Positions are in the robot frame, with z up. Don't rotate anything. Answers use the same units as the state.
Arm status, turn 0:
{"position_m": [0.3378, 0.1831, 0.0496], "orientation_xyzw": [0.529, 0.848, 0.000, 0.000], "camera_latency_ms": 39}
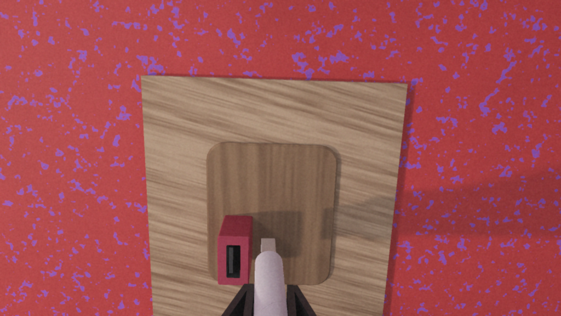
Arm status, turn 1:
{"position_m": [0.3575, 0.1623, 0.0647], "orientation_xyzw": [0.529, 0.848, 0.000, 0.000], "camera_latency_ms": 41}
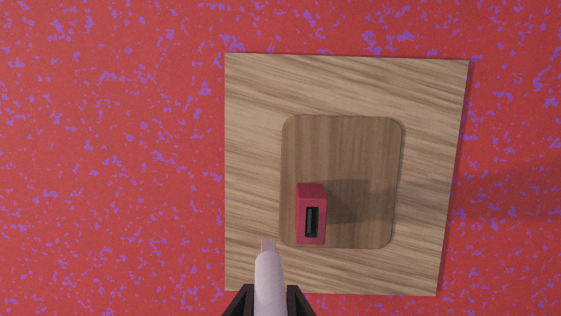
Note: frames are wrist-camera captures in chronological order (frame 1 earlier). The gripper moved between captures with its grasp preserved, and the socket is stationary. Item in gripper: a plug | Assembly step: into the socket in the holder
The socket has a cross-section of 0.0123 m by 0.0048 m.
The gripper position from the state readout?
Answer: [0.3575, 0.1623, 0.0647]
